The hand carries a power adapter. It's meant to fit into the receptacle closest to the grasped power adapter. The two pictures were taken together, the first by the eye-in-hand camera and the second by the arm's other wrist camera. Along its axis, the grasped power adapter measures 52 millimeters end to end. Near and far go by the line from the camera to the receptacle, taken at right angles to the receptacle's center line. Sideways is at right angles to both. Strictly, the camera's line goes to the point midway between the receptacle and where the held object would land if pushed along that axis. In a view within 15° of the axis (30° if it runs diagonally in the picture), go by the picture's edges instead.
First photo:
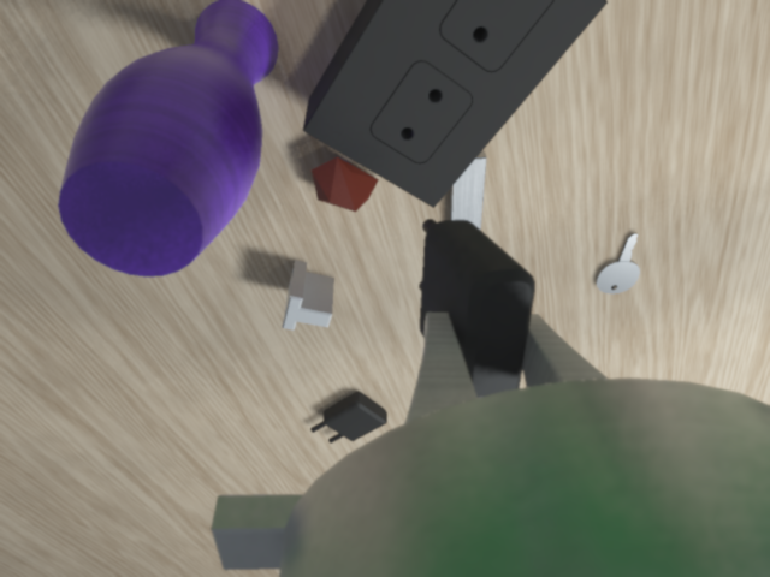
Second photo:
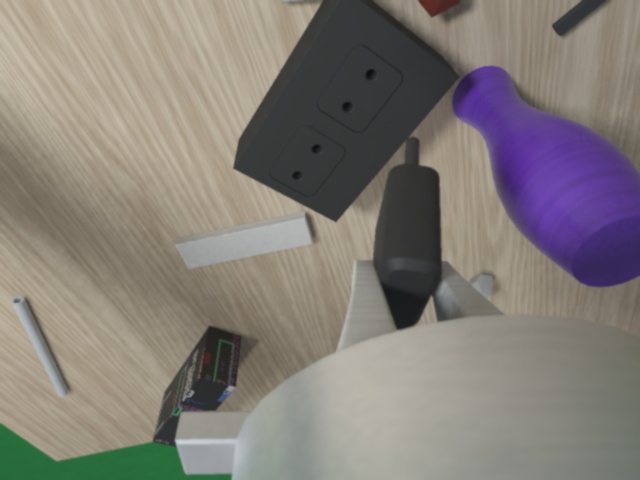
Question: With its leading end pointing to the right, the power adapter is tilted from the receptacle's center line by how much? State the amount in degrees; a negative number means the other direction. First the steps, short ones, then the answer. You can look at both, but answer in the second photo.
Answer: Leading end at (406, 163)
50 mm back along its center line: (401, 294)
If it were straight, that would be at (448, 265)
The difference has a component of 54.5 px to the left
At about 4.04 px/mm, that's 54.5 / 4.04 = 13.5 mm
Its back end leans asin(13.5 / 50) = 16° that way, so its leading end points to the right
Answer: 16

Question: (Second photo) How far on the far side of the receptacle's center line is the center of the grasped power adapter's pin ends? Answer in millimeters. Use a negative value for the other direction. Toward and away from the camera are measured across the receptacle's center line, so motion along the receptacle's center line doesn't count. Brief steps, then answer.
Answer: The second photo: leading end at (406, 163), receptacle at (359, 91)
The first photo: leading end at (426, 255), receptacle at (420, 115)
Let g be the gap along the axis, d the offset away from the second photo's camera, and s the offset to the right in the second photo
s ≈ 7.6 mm
In the second photo it looks 26.6 mm out along the axis: 0.37 g + 0.93 d - 0.04 s = 26.6
In the first photo it looks 39.0 mm out along the axis: 0.39 g - 0.91 d + 0.14 s = 39.0
Solving: g = 85.4 mm, d = -5.1 mm
Answer: -5.1

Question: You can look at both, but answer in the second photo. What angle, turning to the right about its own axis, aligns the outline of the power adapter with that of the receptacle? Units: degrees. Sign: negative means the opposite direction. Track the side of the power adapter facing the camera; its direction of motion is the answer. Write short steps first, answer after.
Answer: Across its leading end, its midline runs from (400, 162) to (412, 164)
Matched to the receptacle, that would run from (401, 160) to (411, 166)
So it's rolled about 31° to the left
Answer: 31

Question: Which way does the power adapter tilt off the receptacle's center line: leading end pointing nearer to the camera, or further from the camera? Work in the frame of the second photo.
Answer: Nearer

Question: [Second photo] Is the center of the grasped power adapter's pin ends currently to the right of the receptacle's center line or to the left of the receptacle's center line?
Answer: Right

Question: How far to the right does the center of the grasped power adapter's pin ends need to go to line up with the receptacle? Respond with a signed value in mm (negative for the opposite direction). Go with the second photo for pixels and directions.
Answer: -7.6

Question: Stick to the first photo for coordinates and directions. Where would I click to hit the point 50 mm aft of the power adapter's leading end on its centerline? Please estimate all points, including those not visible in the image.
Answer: (495, 343)

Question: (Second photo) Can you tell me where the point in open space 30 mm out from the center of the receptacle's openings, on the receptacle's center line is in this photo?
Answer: (367, 117)

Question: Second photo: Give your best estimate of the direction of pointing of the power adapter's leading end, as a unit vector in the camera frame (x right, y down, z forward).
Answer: [0.14, -0.79, 0.59]

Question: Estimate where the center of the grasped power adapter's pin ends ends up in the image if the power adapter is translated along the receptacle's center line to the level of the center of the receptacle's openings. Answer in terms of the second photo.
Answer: (370, 75)

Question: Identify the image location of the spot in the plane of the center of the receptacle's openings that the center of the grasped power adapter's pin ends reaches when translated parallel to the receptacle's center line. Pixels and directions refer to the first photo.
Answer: (407, 133)

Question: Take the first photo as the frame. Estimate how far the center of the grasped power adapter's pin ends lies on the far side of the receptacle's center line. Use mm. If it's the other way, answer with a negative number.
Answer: 6.5

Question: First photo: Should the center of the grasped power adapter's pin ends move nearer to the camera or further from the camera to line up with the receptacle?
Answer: Nearer

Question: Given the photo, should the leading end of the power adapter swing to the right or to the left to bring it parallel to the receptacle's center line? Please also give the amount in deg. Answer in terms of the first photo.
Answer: Right, 14°

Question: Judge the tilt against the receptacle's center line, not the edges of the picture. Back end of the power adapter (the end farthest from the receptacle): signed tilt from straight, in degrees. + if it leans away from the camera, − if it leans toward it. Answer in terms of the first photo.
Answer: -12°
